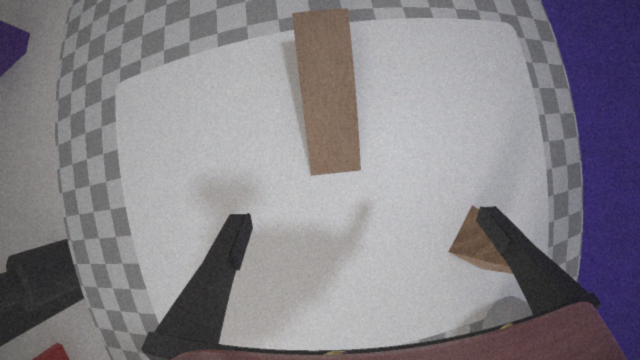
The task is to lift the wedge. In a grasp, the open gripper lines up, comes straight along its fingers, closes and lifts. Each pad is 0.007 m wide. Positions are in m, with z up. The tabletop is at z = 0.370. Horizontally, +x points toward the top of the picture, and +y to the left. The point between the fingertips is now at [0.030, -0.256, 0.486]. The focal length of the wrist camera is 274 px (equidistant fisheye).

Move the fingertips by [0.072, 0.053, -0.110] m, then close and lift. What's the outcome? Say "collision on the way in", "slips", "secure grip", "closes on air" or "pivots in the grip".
collision on the way in

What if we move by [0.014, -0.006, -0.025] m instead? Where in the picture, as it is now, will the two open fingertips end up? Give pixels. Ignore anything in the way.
[277, 180] and [462, 177]

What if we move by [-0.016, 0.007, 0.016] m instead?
[222, 272] and [479, 262]

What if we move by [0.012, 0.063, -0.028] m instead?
[156, 184] and [327, 181]

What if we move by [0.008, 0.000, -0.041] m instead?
[271, 191] and [439, 188]

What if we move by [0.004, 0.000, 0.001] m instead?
[251, 209] and [479, 203]

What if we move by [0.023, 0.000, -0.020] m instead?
[262, 161] and [457, 159]

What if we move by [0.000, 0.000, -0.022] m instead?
[264, 211] and [454, 206]
